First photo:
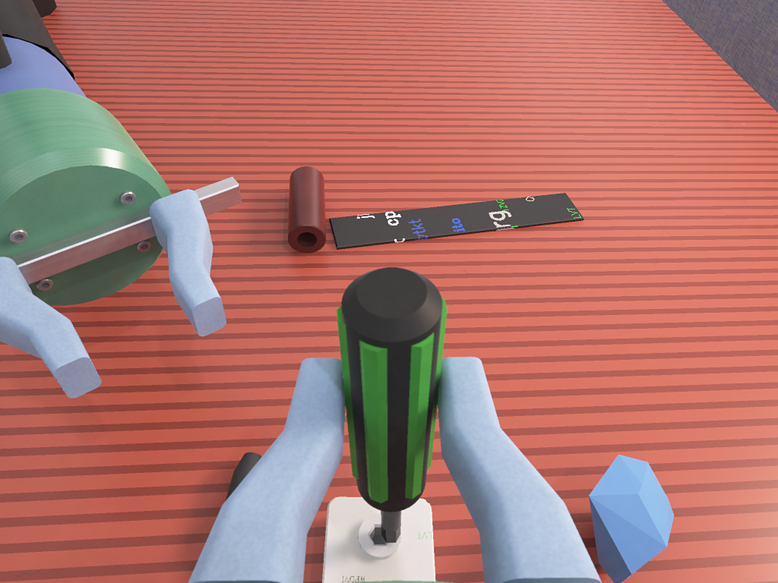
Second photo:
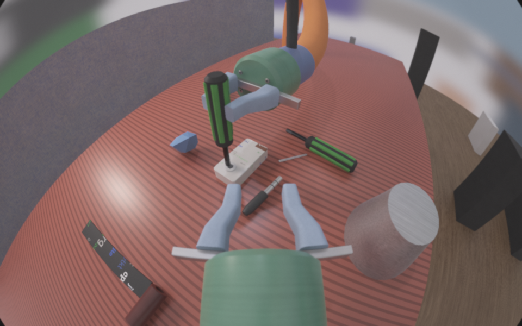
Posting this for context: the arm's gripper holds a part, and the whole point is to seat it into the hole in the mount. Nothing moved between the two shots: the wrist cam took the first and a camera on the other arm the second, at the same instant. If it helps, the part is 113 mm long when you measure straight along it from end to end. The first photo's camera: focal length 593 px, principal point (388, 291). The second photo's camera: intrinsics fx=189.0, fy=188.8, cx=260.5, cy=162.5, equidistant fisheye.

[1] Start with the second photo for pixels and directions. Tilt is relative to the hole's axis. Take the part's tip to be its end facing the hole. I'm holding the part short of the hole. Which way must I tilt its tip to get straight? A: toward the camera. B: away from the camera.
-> A
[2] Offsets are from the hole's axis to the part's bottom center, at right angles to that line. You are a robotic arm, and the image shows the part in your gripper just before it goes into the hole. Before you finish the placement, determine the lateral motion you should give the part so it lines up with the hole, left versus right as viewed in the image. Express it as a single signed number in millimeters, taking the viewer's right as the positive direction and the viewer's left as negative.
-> +2.2 mm
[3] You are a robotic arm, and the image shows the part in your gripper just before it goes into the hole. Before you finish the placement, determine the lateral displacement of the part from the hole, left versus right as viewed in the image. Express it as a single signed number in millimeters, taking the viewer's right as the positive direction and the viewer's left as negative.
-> -2.2 mm
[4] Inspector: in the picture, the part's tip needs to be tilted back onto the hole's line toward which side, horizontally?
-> Right
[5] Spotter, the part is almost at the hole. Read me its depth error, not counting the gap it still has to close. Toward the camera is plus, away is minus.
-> -2.8 mm
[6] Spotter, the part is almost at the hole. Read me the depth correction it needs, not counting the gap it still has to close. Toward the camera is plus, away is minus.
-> +2.8 mm
